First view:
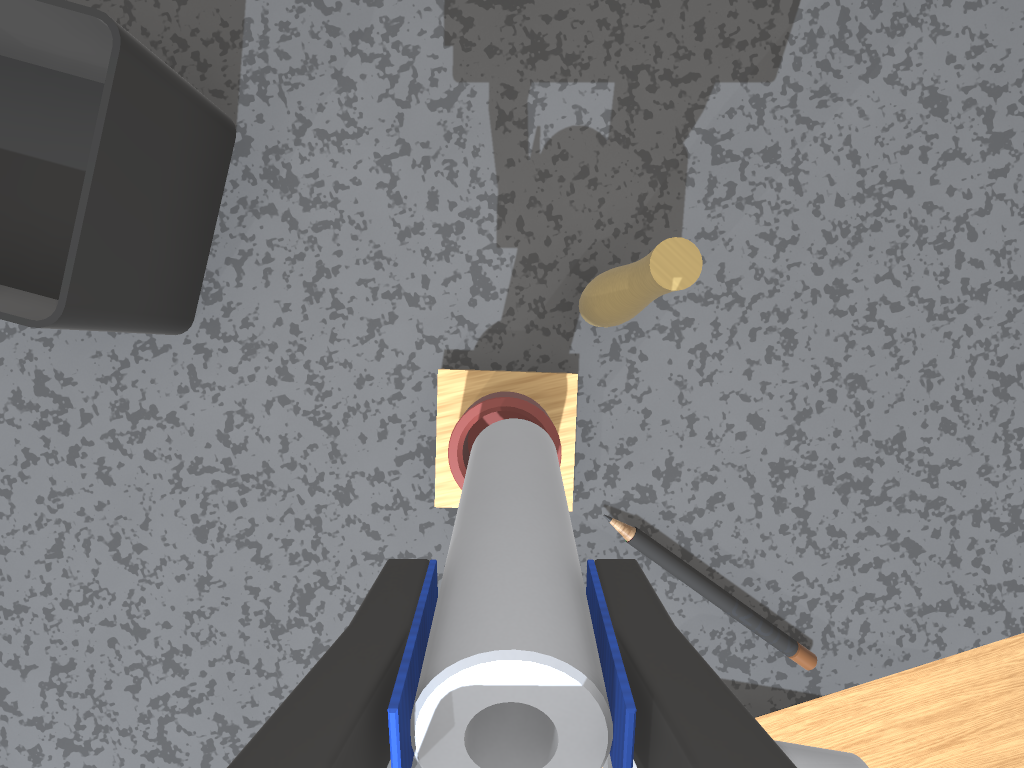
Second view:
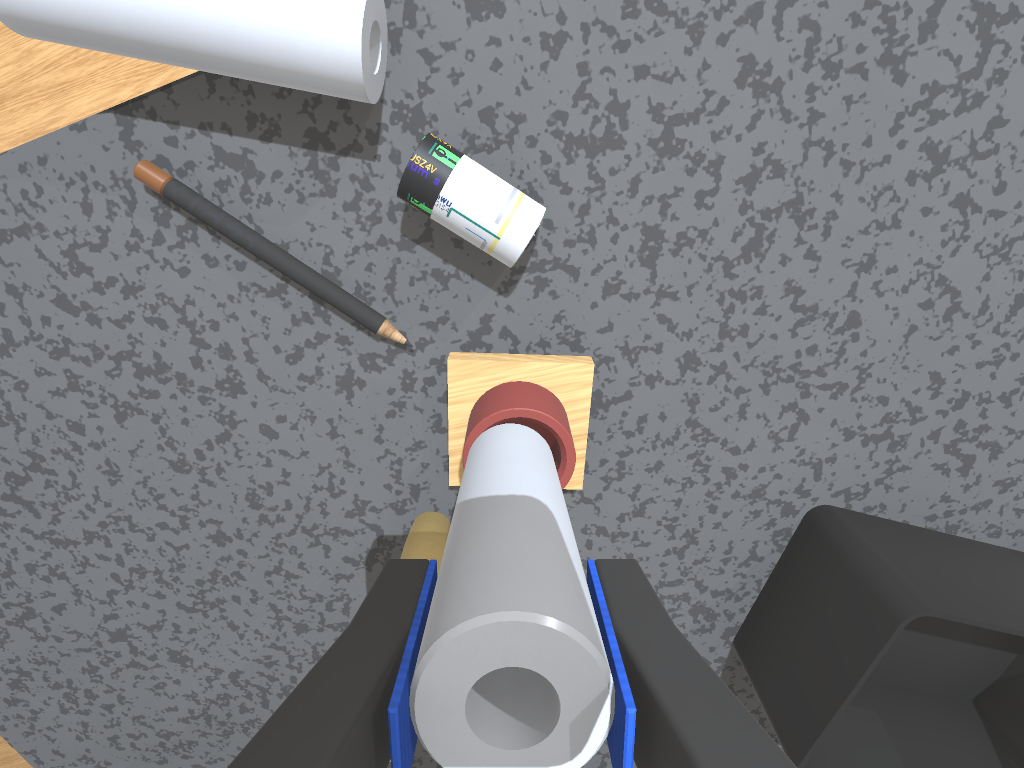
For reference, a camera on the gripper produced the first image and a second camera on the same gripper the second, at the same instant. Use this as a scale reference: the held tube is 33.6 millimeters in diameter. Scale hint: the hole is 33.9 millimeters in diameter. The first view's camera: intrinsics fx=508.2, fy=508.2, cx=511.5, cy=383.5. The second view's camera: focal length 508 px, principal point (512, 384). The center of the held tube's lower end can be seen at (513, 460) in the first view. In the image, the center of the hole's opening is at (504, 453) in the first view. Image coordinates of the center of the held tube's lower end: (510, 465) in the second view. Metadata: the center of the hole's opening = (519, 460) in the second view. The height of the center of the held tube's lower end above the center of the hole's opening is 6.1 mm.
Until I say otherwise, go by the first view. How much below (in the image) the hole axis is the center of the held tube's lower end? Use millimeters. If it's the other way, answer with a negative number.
+1.2

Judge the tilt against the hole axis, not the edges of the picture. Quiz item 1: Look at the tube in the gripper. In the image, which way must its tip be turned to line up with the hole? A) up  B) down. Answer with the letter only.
B

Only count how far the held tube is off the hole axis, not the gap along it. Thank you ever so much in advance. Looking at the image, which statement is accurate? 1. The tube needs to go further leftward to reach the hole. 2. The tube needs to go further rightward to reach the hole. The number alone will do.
1

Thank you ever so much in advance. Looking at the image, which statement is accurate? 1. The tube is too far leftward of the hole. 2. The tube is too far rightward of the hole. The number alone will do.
2

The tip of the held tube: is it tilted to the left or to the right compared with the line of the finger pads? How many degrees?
0 degrees

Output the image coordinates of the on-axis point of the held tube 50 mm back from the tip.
(513, 528)

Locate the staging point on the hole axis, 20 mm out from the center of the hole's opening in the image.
(504, 464)

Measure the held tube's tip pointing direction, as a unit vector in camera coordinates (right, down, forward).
[0.01, -0.25, 0.97]

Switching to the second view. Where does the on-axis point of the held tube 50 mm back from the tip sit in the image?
(510, 524)

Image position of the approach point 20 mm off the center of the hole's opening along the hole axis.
(519, 488)

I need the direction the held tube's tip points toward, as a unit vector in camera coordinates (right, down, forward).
[-0.01, -0.18, 0.98]

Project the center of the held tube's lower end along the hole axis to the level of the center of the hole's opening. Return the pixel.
(510, 457)

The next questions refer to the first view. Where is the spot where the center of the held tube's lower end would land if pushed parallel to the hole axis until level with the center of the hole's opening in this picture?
(513, 456)
